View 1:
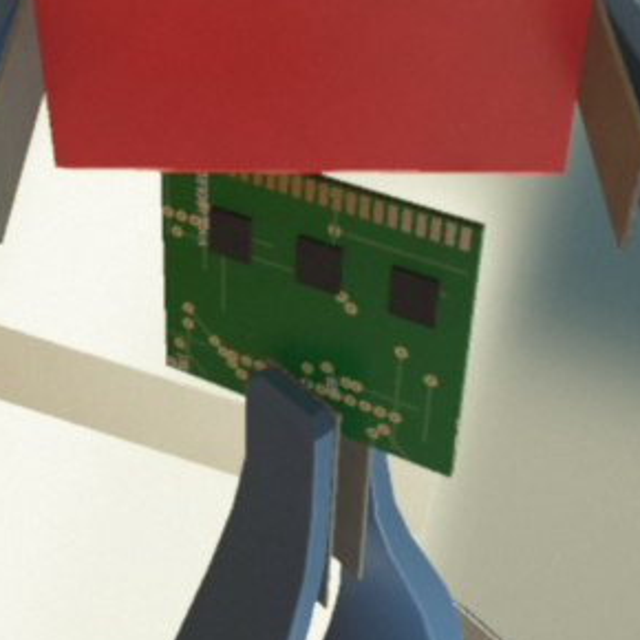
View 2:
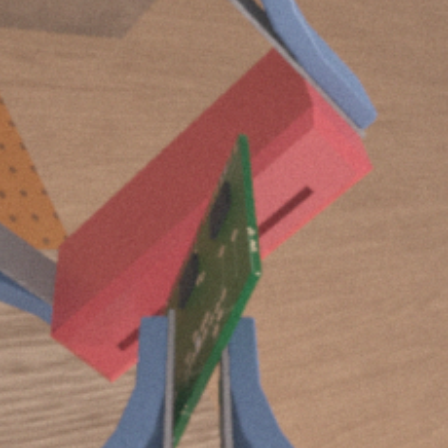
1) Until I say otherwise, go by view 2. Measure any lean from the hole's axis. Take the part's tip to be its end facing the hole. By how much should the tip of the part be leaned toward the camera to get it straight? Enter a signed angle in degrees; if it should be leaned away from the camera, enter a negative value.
2°
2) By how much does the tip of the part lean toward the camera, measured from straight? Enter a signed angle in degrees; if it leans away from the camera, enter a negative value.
-2°
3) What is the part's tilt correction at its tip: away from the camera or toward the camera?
The tip needs 2° toward the camera.
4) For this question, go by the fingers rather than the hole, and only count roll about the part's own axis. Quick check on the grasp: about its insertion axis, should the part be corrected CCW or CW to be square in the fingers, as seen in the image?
CCW
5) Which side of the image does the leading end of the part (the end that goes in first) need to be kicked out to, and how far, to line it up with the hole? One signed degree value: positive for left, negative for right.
3°
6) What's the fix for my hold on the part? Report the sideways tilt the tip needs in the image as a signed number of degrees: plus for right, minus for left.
-3°
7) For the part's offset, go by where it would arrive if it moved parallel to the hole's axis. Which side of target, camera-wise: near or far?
Near.
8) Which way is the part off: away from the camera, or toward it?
toward
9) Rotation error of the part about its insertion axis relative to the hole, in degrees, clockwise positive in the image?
-25
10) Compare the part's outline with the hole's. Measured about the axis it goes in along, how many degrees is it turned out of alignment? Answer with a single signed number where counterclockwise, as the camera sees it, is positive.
+25 degrees
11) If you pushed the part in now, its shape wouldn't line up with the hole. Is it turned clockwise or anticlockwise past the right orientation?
It's turned anticlockwise past it.
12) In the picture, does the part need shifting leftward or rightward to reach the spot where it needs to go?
It needs shifting rightward.
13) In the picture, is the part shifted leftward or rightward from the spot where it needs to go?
It's shifted leftward.
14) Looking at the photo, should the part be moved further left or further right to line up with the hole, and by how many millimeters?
Further right, 2.9 mm
